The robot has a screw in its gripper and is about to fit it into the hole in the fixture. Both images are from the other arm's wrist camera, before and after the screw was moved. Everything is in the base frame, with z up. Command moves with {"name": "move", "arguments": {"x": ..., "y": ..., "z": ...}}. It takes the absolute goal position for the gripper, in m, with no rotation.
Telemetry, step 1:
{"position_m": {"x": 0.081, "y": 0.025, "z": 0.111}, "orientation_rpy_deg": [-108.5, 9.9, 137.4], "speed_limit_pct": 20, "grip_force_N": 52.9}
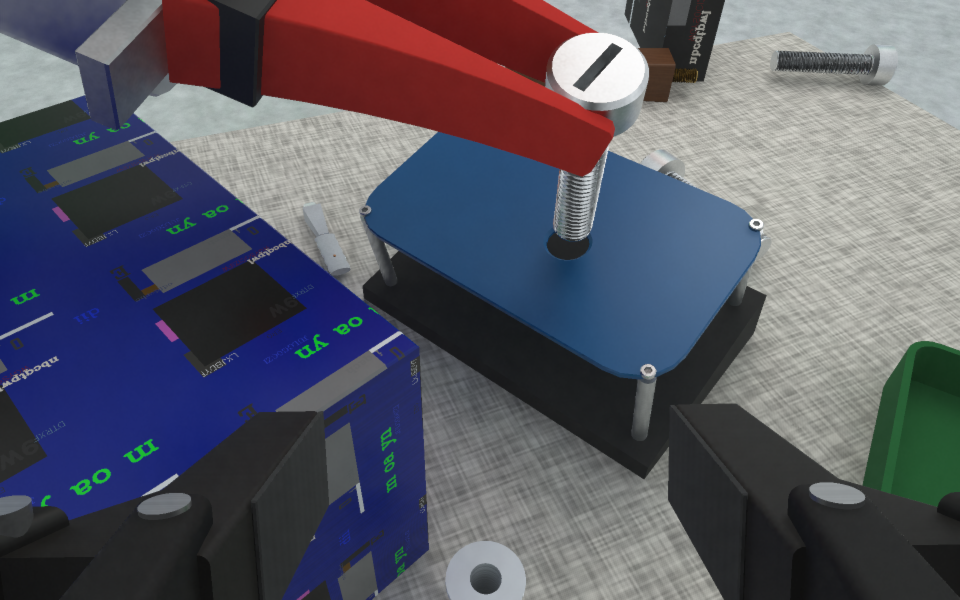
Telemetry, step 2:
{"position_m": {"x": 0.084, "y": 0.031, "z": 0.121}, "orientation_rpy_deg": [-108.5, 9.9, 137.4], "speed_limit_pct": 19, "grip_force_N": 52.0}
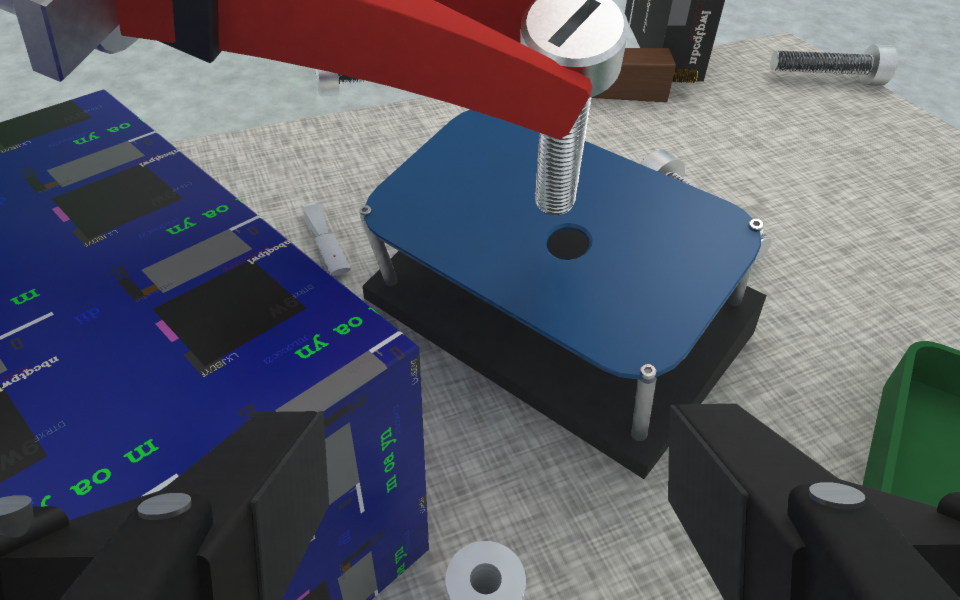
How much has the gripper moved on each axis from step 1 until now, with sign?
{"x": 0.003, "y": 0.006, "z": 0.010}
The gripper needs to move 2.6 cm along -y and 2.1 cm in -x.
{"name": "move", "arguments": {"x": 0.063, "y": 0.005, "z": 0.121}}
